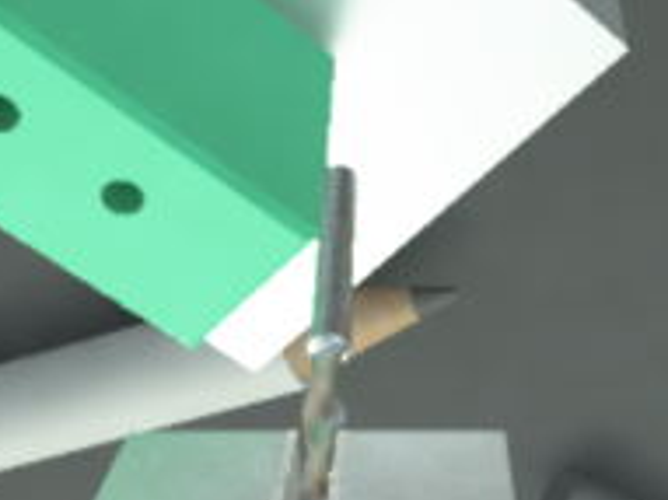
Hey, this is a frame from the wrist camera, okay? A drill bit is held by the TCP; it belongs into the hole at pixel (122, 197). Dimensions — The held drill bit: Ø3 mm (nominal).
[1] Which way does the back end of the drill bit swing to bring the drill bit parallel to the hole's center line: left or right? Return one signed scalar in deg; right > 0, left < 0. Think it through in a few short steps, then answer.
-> Leading end at [340, 177]
30 mm back along its center line: [323, 438]
If it were straight, that would be at [321, 442]
The difference has a component of 1.0 px right
At about 15.18 px/mm, that's 1.0 / 15.18 = 0.1 mm
Its back end leans asin(0.1 / 30) = 0° that way
=> 0
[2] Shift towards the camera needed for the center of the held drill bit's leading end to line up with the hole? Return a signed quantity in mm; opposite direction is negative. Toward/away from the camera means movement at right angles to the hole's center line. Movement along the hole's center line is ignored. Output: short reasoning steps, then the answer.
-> Leading end at [340, 177], hole at [122, 197]
Gap along the axis ≈ 1.4 mm
Pushed straight in, it lands at [340, 166]
Its miss has a component of 67.3 px closer to the camera
Scale that way ≈ 9.85 px/mm
Offset = 67.3 / 9.85 = 6.8 mm
=> -6.8
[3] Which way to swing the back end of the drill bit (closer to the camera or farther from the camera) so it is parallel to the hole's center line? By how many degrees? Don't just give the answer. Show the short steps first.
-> If it were straight, the drill bit would be seen about 36° from end-on
It's seen about 35° from end-on
Its back end leans 36 - 35 = 1° closer to the camera, so its leading end points farther from the camera
=> 1° farther
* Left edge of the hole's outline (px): [100, 194]
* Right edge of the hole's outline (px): [145, 201]
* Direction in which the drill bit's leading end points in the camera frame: [-0.01, -0.64, 0.77]
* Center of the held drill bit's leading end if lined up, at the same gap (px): [120, 208]
